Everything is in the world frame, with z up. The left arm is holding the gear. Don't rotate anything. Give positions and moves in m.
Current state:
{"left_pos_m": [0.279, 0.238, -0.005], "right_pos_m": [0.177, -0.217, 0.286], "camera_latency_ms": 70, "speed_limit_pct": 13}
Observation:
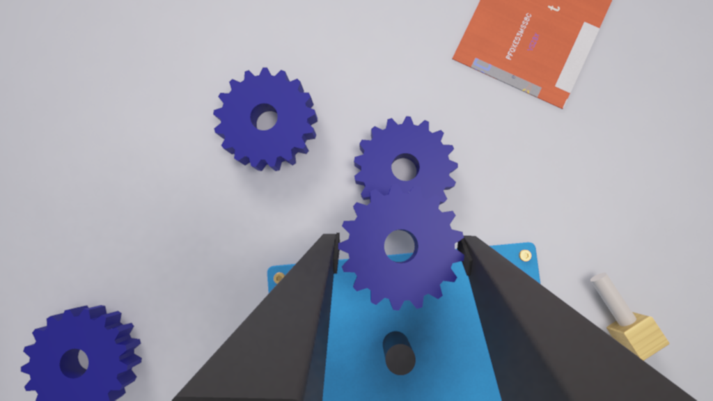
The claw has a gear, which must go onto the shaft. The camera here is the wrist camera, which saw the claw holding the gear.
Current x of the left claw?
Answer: 0.279
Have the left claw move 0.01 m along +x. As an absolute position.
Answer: [0.289, 0.238, -0.005]
